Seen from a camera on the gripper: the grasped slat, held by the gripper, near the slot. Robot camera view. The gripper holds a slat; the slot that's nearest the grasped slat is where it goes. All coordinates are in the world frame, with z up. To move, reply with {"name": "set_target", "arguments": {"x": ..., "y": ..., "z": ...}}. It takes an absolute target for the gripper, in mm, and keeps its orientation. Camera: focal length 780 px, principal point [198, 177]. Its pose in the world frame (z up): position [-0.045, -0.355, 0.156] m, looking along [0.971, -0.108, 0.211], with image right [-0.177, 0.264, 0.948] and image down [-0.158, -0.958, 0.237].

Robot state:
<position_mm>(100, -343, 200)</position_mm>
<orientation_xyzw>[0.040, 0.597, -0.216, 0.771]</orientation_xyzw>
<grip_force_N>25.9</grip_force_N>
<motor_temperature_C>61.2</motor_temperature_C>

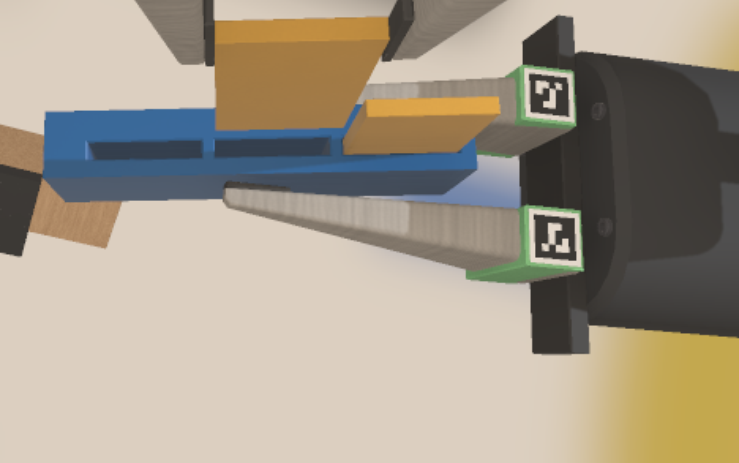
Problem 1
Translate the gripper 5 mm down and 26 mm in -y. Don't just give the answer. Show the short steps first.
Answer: Now at (100, -343, 200)
Move by (0, -26, -5)
x: 100 + 0 = 100
y: -343 - 26 = -369
z: 200 - 5 = 195
Answer: {"name": "set_target", "arguments": {"x": 100, "y": -369, "z": 195}}
